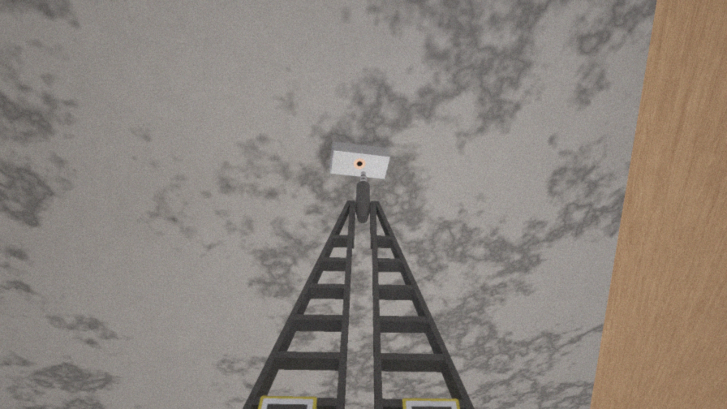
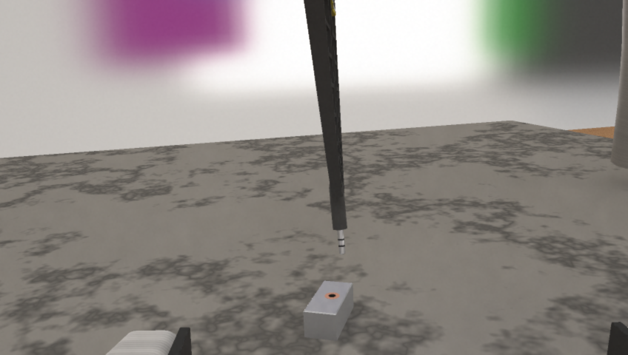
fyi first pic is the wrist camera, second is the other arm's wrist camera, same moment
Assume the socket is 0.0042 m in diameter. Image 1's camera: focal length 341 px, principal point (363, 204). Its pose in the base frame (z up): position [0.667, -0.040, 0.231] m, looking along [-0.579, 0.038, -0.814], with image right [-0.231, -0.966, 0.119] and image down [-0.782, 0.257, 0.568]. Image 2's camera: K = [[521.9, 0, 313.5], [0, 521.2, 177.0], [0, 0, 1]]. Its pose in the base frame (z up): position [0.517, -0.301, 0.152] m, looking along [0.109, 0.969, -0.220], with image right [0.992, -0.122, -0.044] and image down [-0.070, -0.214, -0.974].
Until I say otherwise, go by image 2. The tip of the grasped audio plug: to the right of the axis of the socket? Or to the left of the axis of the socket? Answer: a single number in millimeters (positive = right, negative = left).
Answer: 7
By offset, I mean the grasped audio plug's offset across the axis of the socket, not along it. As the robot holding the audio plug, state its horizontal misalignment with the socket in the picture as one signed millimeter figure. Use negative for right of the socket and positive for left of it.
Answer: -7 mm
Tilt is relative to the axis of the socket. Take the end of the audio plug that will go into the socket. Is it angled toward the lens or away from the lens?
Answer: Toward the lens
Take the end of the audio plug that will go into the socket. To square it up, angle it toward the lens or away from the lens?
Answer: Away from the lens
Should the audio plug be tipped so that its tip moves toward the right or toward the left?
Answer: Its tip should move toward the left.
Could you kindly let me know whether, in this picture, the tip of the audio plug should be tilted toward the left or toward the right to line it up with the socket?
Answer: The tip should be tilted toward the left.
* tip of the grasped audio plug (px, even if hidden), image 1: (363, 173)
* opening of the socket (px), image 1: (359, 163)
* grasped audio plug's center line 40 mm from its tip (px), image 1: (362, 215)
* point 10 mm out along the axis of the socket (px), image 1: (361, 170)
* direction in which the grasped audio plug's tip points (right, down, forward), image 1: [0.01, -0.63, 0.78]
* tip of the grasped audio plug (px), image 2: (342, 253)
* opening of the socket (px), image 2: (332, 295)
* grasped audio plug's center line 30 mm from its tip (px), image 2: (337, 199)
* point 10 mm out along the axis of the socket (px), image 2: (331, 279)
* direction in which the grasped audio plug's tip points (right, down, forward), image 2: [0.10, 0.99, 0.09]
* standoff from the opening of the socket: 25 mm
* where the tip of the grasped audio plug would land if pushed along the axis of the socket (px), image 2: (343, 295)
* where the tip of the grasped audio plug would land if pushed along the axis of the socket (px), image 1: (359, 155)
